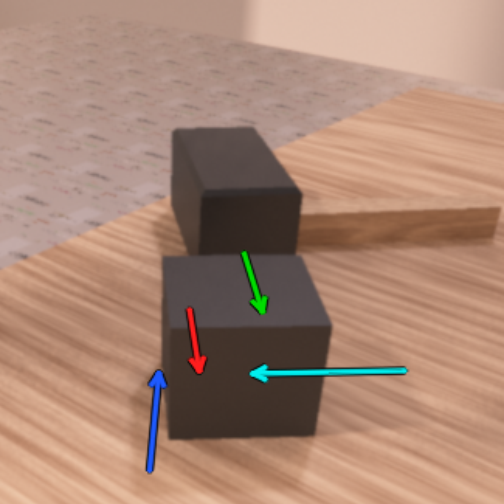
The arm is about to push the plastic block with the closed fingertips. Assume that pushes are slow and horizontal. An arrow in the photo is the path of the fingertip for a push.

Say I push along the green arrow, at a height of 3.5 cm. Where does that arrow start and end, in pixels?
From [244, 253] to [262, 311]

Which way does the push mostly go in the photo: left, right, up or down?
down

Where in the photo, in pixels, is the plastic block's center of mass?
[237, 344]

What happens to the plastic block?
It slides, and turns clockwise by about 20° (seen from above).
